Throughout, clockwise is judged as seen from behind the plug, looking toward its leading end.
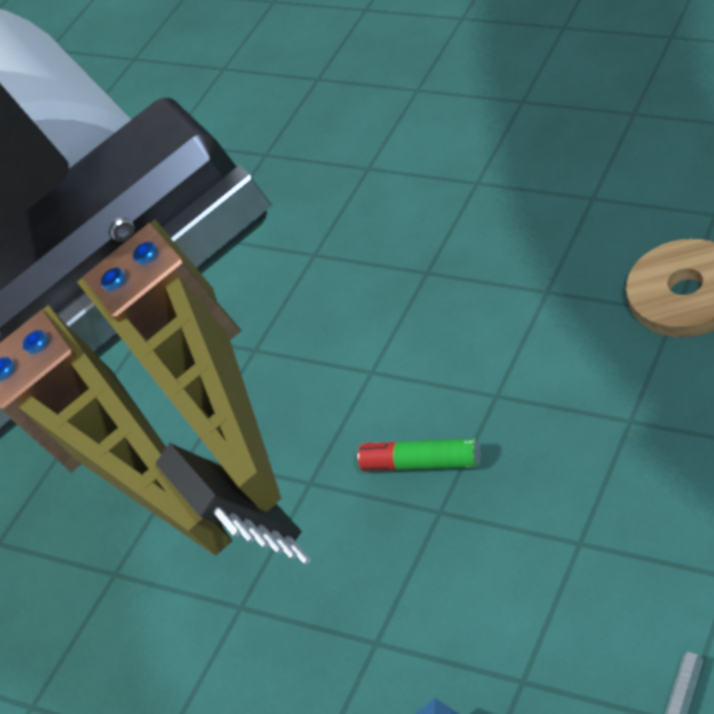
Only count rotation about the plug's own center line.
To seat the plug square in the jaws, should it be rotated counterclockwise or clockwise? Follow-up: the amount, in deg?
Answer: counterclockwise, 16.7°
